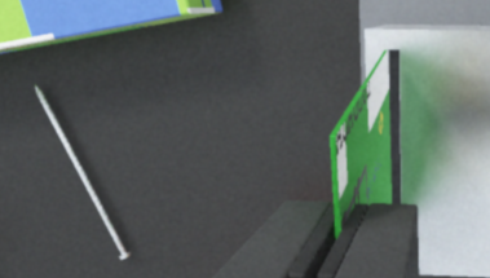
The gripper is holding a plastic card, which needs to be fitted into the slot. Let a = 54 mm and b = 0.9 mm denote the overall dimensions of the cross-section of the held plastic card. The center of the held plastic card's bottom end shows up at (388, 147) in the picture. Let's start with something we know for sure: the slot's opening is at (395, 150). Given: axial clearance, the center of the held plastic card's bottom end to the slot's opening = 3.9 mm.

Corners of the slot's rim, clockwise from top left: (388, 49), (399, 49), (401, 243), (391, 242)
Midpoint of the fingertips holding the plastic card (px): (353, 257)
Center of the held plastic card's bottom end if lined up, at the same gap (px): (392, 153)
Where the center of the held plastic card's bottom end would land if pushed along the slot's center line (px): (391, 144)

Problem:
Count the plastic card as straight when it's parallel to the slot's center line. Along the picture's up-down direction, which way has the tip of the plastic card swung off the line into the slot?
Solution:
Upward

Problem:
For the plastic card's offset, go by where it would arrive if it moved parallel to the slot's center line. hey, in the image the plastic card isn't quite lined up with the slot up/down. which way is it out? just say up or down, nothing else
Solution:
up

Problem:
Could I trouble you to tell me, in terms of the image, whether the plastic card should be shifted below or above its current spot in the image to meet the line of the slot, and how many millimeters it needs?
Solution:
Below, 1.6 mm

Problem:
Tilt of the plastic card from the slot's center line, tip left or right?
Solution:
Left

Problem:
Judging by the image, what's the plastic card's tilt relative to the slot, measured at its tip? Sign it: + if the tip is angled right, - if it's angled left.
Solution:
-4°
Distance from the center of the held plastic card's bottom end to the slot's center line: 1.9 mm
